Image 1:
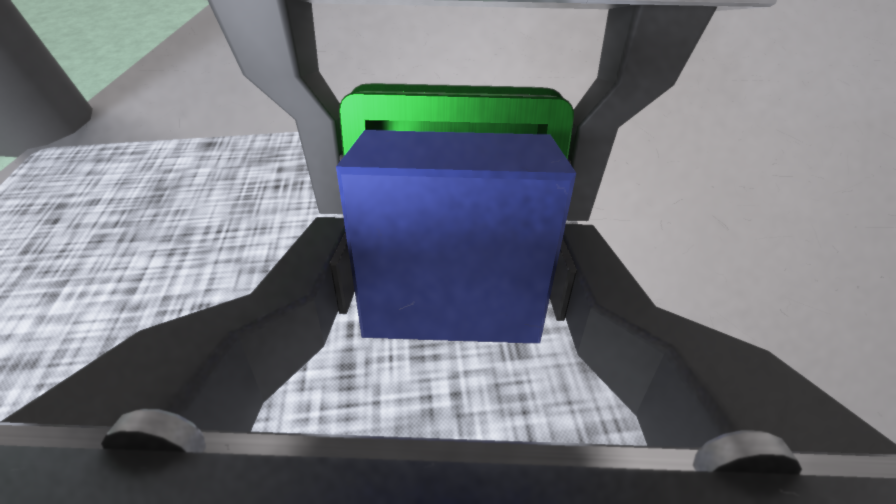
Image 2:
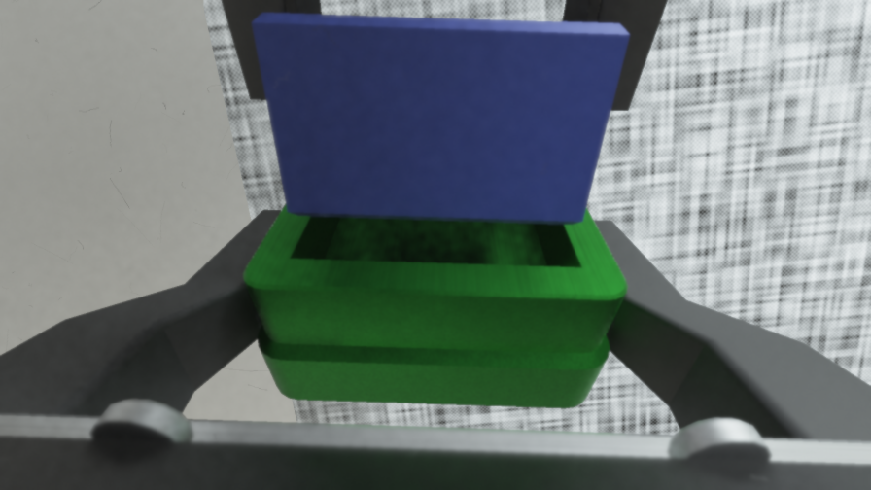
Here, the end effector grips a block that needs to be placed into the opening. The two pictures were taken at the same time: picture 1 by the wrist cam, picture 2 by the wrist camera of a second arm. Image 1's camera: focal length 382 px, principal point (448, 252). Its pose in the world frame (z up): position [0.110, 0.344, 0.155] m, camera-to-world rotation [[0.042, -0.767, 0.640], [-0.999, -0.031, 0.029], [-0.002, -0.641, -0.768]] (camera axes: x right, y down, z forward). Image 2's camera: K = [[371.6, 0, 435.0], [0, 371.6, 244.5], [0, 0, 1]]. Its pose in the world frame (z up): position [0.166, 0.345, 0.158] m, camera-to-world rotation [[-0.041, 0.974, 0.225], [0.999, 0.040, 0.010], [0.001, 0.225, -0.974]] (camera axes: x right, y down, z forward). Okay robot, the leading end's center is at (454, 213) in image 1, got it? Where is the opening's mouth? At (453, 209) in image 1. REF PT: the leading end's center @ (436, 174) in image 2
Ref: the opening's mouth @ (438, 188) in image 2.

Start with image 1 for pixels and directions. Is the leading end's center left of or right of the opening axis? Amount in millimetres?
0 mm
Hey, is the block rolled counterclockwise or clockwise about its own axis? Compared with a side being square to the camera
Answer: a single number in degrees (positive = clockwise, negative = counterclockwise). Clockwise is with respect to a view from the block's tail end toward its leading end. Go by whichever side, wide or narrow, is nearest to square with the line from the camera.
-0.1
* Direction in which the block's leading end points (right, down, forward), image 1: [0.03, -0.55, 0.84]
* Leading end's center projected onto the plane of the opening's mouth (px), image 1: (454, 209)
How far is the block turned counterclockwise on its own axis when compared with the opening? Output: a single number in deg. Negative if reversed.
0.0
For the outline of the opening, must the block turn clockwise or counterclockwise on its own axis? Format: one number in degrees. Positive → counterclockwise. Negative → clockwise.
0.0
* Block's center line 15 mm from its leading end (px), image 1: (453, 251)
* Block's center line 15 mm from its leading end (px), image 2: (440, 70)
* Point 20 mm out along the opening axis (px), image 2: (442, 54)
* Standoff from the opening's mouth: 3 mm
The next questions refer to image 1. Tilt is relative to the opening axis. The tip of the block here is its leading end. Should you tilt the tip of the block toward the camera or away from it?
away
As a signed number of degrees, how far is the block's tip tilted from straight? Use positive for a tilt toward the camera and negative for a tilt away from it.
+8.8°
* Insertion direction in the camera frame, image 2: [-0.02, 0.78, 0.63]
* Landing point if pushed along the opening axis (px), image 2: (436, 188)
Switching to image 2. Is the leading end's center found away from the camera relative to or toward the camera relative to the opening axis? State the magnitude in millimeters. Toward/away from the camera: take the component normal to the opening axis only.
0 mm
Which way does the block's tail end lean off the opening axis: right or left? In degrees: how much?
0.1° right
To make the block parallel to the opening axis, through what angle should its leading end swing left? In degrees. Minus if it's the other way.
-0.1
